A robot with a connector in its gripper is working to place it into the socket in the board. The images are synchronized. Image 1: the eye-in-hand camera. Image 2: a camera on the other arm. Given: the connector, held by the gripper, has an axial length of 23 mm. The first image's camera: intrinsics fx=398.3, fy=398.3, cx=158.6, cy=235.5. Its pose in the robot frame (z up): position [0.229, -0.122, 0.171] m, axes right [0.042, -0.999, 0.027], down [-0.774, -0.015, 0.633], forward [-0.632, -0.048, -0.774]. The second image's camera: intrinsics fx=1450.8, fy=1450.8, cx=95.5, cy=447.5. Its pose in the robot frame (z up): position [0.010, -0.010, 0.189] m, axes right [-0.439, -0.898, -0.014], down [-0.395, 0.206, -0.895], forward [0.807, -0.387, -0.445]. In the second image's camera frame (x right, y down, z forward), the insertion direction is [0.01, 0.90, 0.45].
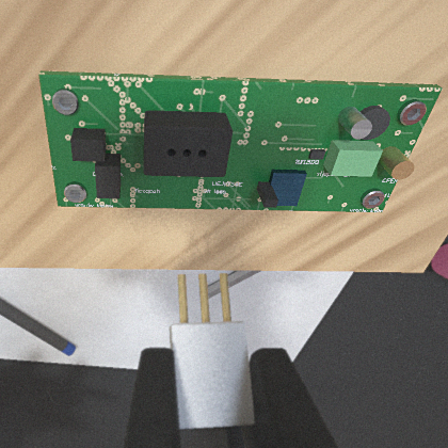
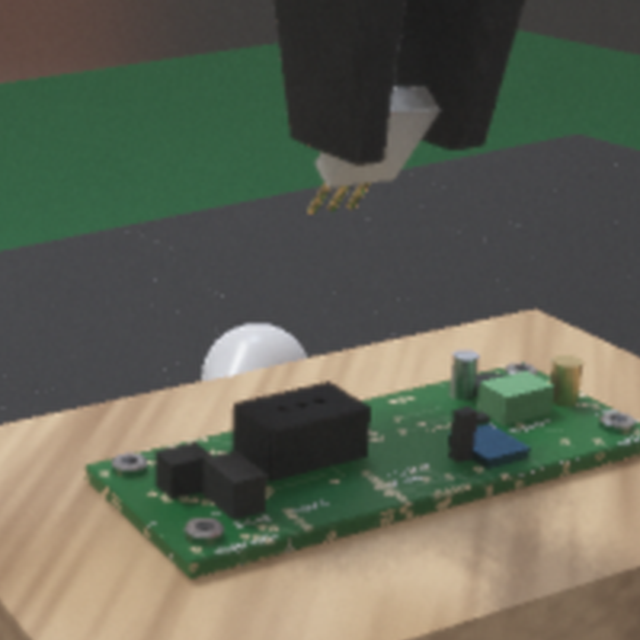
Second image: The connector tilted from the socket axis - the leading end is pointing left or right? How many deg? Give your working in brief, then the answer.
Leading end at (331,208)
20 mm back along its center line: (390,114)
If it were straight, that would be at (339,73)
The difference has a component of 52.3 px right
At about 7.25 px/mm, that's 52.3 / 7.25 = 7.2 mm
Its tail end leans asin(7.2 / 20) = 21° that way, so its leading end points left
=> left, 21 deg
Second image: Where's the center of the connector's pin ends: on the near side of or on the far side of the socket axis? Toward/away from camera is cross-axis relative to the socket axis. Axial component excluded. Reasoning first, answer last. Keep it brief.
The second image: leading end at (331,208), socket at (302,404)
The first image: leading end at (202,274), socket at (186,153)
Let g be the gap along the axis, d the offset away from the second image's camera, and s the offset to the right in the second image
s ≈ 2.8 mm
In the second image it looks 29.2 mm out along the axis: 0.91 g + 0.42 d = 29.2
In the first image it looks 19.8 mm out along the axis: 0.47 g - 0.58 d + 0.66 s = 19.8
Solving: g = 33.8 mm, d = -3.6 mm
=> near side
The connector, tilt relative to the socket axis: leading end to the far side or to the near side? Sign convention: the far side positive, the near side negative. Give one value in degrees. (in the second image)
28
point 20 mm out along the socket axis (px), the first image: (195,204)
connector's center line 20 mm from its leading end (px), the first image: (211,403)
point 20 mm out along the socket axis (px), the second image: (308,287)
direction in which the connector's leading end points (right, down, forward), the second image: [-0.28, 0.52, 0.81]
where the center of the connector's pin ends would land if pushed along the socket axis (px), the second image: (318,414)
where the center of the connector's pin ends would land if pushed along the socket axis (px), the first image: (186,171)
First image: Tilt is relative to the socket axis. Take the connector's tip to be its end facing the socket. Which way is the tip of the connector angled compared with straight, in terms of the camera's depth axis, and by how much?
Toward the camera, 35°
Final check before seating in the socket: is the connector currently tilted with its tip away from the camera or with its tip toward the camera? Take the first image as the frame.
It is tilted with its tip 35° toward the camera.
